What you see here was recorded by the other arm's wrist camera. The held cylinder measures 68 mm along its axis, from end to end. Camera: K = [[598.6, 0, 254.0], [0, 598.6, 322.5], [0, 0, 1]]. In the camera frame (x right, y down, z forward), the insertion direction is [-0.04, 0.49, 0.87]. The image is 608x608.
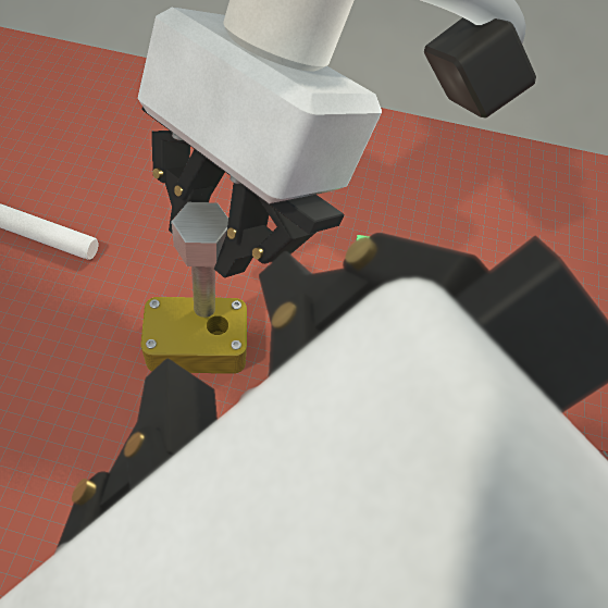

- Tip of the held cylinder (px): (204, 308)
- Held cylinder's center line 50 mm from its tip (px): (202, 248)
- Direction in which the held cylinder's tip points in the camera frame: [-0.05, 0.52, 0.85]
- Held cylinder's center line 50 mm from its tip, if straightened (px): (200, 251)
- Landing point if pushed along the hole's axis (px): (205, 313)
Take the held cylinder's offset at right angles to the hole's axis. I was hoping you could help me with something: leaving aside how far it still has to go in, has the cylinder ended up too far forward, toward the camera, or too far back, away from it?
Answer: back
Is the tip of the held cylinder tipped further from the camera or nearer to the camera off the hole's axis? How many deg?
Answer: Nearer, 2°
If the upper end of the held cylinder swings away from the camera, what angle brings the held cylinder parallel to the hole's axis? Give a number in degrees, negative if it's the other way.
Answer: -2
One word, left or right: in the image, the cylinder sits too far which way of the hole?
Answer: left
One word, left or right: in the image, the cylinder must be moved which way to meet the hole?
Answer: right
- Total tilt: 2°
